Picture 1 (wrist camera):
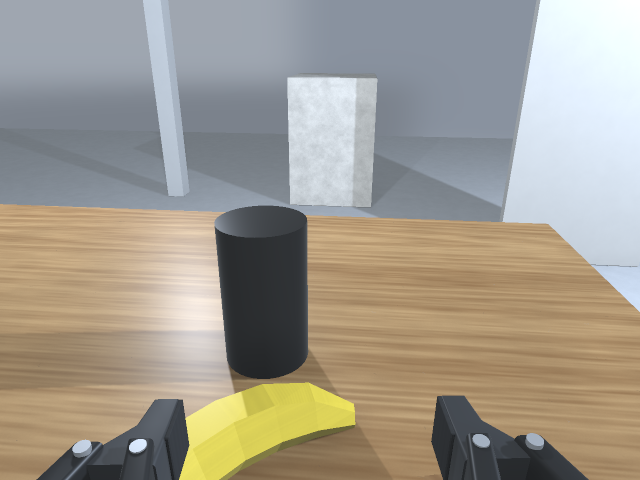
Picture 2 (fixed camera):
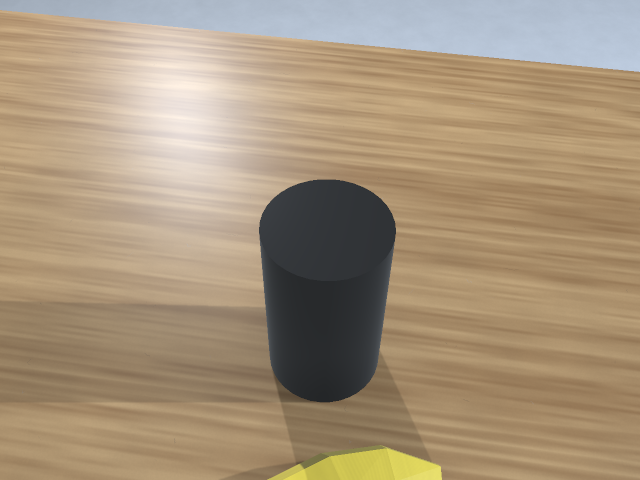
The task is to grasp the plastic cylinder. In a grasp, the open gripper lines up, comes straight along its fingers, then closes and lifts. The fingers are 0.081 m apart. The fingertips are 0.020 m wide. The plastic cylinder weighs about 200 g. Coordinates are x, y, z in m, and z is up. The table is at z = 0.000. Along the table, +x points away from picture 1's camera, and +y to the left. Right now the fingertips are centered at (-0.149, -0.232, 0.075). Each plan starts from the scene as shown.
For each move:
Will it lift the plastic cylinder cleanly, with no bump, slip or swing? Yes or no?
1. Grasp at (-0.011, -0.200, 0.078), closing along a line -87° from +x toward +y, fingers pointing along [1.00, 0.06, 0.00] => Yes
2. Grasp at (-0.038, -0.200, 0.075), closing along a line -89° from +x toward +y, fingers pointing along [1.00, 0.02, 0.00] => No
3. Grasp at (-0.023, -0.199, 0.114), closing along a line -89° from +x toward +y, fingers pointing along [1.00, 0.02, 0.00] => No
